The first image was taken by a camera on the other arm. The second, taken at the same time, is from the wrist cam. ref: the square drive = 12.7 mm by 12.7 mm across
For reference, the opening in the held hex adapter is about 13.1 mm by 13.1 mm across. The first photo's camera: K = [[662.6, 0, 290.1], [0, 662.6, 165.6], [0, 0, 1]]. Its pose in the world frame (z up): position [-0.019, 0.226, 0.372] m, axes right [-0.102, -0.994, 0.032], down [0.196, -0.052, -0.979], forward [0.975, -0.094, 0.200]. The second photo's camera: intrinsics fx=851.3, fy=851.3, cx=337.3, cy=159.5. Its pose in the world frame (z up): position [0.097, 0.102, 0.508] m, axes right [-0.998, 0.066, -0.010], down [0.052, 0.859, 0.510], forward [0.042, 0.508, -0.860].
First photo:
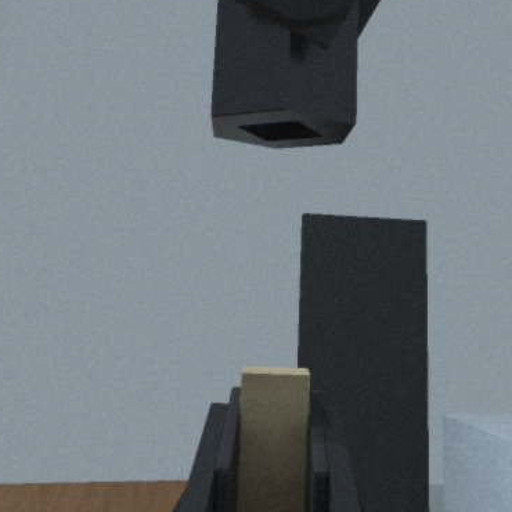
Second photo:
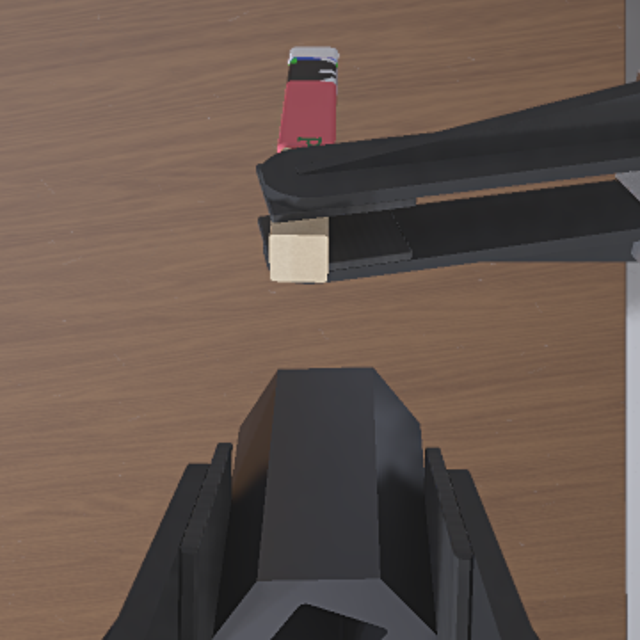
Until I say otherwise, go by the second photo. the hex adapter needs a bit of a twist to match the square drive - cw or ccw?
ccw
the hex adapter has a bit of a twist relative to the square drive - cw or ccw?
cw
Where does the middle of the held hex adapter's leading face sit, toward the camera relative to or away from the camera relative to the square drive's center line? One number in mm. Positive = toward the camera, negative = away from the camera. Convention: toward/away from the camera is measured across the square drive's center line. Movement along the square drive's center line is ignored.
-0.5
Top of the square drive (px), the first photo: [276, 370]
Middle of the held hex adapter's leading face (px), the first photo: [281, 131]
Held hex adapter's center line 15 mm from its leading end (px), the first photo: [284, 59]
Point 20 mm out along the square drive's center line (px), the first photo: [279, 266]
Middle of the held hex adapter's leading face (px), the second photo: [329, 424]
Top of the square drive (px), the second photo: [298, 258]
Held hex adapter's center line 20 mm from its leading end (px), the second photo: [327, 526]
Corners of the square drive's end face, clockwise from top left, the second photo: [269, 234], [328, 235], [327, 282], [270, 281]
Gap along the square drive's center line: 45.7 mm
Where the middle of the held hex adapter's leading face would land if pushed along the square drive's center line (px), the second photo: [333, 262]
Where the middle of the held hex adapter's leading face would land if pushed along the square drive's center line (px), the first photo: [271, 374]
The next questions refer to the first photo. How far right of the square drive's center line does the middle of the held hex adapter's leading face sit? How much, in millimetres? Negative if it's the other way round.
-0.8
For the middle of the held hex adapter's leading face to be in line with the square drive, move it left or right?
Right
